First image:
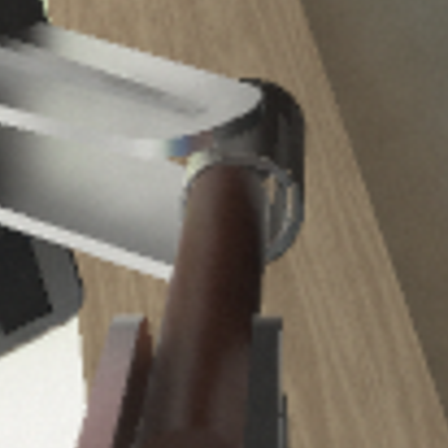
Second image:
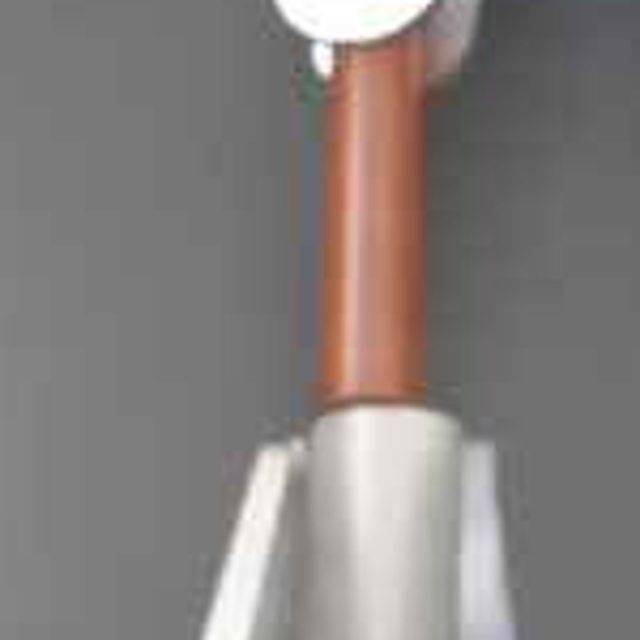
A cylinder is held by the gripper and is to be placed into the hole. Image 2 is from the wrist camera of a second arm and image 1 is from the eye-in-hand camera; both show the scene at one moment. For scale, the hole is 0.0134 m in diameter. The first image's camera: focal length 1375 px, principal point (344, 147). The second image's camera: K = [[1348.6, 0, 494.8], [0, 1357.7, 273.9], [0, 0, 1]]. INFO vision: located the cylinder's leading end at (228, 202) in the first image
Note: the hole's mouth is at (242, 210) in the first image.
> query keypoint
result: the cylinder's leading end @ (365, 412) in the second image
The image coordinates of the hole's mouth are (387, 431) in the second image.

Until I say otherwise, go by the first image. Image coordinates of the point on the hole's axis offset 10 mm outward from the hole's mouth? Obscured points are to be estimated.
(238, 237)
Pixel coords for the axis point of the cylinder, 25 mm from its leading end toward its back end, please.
(218, 276)
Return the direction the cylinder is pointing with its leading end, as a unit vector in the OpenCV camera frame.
[-0.02, -0.36, 0.93]
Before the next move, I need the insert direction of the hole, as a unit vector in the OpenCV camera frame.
[-0.02, -0.36, 0.93]
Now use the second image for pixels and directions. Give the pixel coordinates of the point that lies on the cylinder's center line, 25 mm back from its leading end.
(369, 227)
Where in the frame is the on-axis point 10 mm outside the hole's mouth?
(388, 355)
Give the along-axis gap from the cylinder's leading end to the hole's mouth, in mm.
2
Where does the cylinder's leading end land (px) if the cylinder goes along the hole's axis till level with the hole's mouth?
(365, 428)
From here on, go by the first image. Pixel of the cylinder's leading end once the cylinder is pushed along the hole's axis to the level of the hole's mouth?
(229, 196)
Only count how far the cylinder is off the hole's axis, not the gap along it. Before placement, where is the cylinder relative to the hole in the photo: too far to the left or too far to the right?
It's too far to the left.
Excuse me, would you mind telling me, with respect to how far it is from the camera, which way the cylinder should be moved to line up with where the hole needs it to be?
Farther from the camera
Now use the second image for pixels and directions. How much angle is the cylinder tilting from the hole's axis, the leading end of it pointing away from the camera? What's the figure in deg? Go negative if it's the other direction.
0
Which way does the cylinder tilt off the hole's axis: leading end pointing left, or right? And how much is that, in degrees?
0°
